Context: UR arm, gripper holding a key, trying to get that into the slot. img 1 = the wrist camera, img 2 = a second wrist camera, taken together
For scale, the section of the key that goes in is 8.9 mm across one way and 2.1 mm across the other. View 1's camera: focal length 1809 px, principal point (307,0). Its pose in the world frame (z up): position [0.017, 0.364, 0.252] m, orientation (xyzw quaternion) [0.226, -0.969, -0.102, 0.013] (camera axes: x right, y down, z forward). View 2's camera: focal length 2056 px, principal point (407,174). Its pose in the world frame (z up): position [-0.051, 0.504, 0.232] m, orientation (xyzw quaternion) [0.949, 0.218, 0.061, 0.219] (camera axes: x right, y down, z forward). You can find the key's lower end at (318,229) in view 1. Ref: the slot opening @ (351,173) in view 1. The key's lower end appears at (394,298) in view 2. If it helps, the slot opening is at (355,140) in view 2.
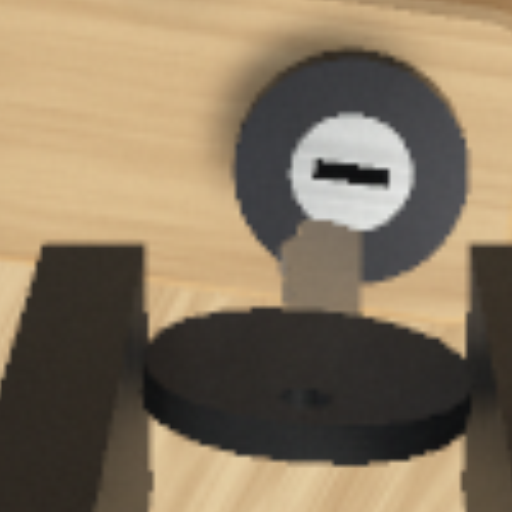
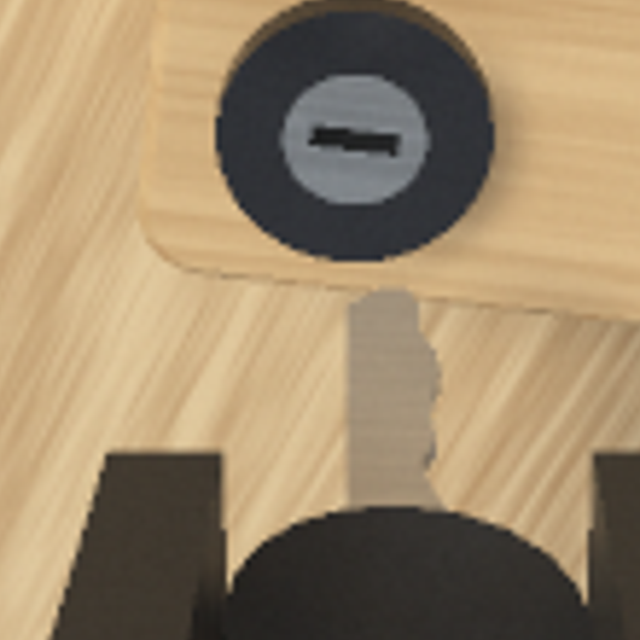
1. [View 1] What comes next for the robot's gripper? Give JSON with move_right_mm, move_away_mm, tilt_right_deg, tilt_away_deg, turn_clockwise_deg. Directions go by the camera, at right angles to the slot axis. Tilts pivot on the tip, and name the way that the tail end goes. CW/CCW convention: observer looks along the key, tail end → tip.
{"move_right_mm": 3.7, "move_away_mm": 2.6, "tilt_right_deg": 0, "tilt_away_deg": 3, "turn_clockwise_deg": 4}
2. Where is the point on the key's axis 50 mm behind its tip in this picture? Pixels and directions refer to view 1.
(305,400)
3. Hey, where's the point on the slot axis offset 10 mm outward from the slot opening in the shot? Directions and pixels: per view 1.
(351,199)
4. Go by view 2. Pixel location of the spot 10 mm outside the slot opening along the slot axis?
(354,183)
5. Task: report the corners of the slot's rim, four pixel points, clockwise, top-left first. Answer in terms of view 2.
(311,124), (401,135), (397,156), (309,145)
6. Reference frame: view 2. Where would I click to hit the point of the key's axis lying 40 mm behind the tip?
(405,590)
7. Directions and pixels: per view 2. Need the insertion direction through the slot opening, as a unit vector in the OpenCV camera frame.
[-0.02, -0.44, 0.90]
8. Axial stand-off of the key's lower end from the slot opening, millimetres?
28 mm
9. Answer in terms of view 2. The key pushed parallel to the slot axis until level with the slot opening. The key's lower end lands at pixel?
(390,162)
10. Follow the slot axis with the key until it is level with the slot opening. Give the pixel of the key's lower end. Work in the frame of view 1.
(321,153)
